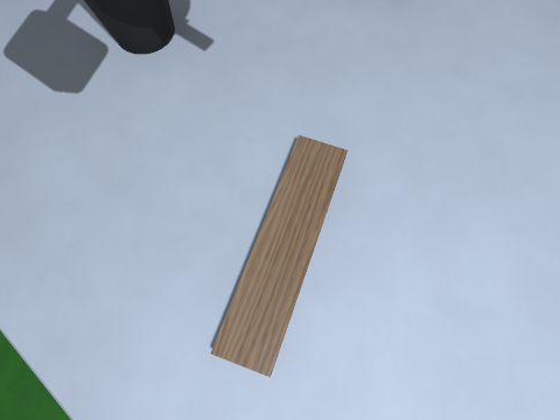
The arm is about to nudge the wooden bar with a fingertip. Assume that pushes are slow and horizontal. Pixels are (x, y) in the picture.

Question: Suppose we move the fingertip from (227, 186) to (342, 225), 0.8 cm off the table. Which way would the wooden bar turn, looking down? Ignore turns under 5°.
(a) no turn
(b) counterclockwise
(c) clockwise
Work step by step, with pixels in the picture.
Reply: In the picture, it goes mostly right.
The center of mass is at (286, 244).
The push's line passes above the center of mass.
Pushing right, above the center of mass, turns it clockwise.
Answer: c
